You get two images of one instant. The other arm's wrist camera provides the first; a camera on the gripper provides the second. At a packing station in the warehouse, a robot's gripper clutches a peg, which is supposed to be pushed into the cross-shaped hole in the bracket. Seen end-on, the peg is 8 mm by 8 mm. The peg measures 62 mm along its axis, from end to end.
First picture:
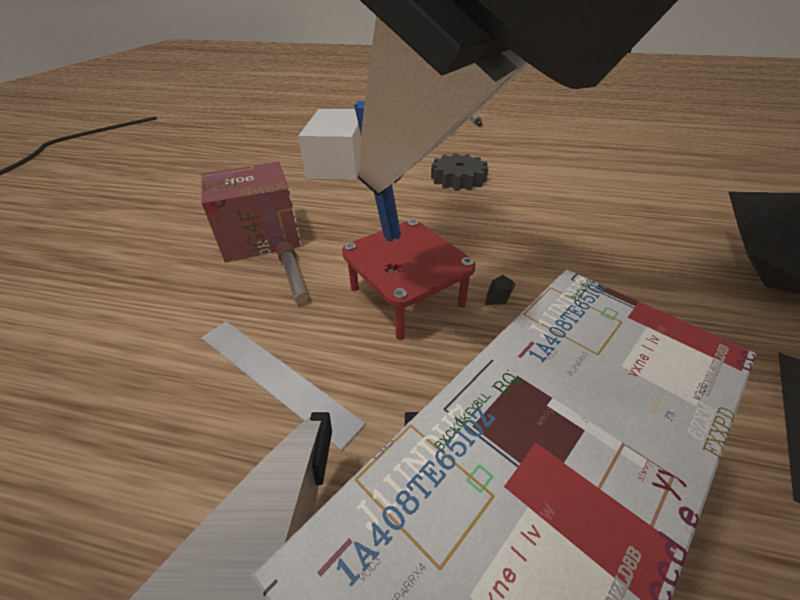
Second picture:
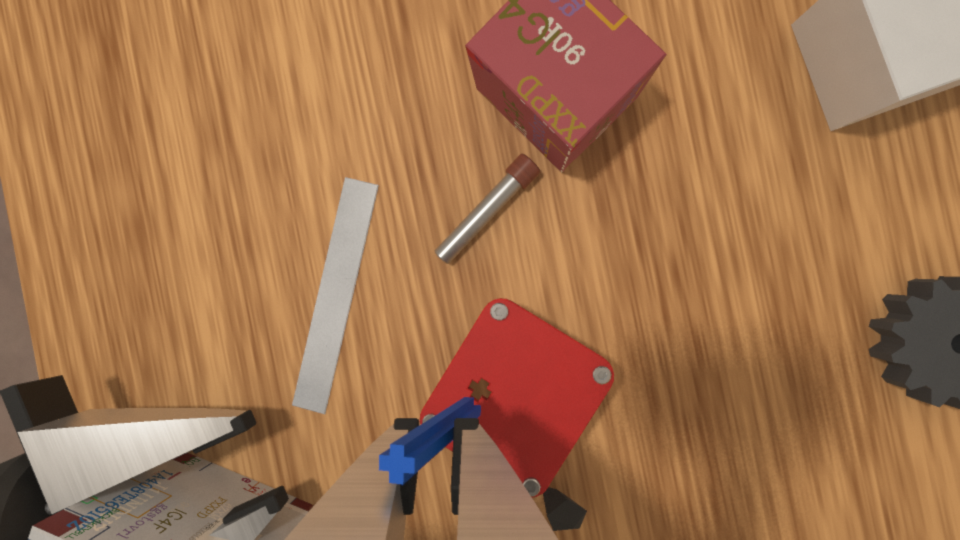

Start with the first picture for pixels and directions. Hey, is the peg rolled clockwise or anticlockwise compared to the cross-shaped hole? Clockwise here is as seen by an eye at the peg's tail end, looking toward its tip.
anticlockwise

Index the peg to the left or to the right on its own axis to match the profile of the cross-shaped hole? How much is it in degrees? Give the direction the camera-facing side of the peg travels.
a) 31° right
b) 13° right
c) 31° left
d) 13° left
c

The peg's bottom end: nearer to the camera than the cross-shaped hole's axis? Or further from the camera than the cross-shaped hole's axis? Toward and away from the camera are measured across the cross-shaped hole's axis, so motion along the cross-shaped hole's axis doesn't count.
nearer

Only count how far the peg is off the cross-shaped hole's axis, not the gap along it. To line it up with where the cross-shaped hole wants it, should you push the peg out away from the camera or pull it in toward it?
Push out

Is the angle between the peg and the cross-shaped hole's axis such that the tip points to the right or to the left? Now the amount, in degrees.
8° right

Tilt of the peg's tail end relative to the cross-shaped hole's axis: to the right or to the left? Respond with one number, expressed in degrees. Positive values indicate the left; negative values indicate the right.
8

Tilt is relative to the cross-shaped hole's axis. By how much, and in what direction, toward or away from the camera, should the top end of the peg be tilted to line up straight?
5° away from the camera

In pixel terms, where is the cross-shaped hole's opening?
(392, 268)

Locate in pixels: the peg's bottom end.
(392, 236)

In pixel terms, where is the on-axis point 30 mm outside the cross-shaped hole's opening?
(391, 217)

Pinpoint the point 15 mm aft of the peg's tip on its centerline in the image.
(387, 210)

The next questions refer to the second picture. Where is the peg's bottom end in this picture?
(468, 409)

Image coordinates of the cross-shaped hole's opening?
(479, 390)

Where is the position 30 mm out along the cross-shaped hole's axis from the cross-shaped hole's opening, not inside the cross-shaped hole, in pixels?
(471, 414)

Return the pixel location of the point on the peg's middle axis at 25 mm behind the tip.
(447, 426)

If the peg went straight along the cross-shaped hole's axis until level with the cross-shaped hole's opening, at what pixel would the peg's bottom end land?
(474, 393)

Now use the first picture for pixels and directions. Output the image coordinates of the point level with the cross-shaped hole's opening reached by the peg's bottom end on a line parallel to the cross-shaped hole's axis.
(393, 270)
